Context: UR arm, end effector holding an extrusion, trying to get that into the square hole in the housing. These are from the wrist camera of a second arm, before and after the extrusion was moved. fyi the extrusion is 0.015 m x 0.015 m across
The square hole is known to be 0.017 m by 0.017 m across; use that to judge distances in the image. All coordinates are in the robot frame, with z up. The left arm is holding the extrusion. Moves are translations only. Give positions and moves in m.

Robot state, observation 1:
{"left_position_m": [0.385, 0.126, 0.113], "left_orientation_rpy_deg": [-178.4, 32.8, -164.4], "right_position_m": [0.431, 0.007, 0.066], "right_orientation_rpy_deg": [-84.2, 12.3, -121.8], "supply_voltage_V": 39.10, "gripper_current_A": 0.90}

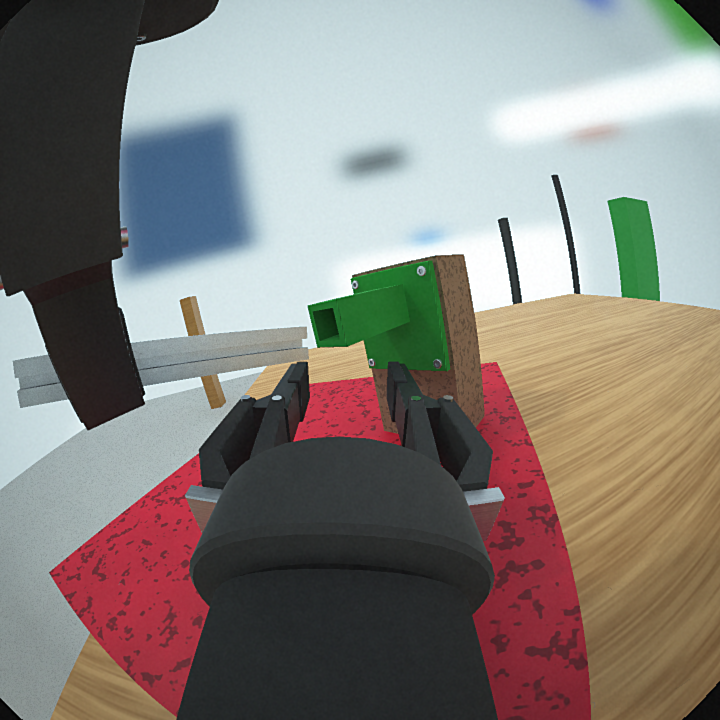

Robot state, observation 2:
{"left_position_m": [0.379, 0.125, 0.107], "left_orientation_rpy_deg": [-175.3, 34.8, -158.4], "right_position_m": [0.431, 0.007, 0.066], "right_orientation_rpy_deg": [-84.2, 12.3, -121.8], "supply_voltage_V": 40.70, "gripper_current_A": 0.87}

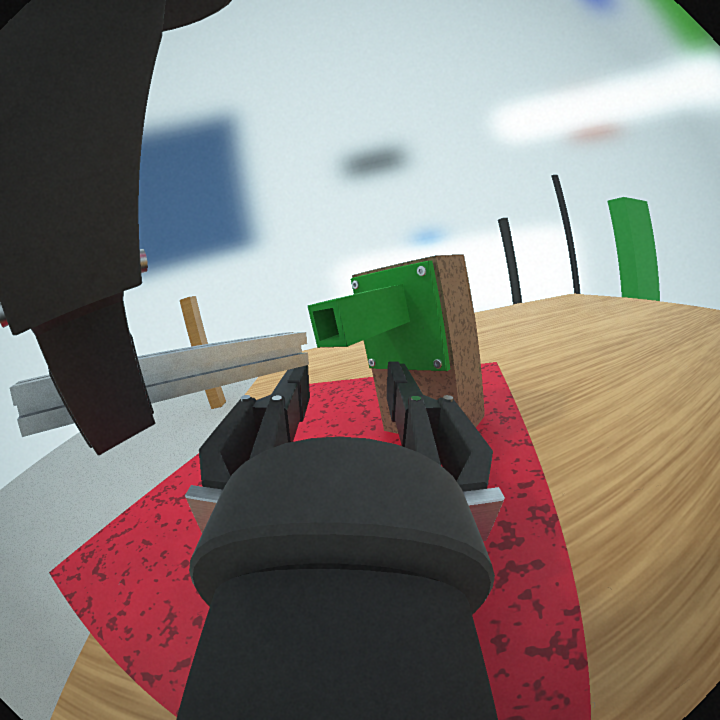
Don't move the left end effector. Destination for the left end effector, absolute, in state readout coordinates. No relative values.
[0.379, 0.125, 0.107]

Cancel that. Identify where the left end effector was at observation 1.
[0.385, 0.126, 0.113]

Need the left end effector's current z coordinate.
0.107
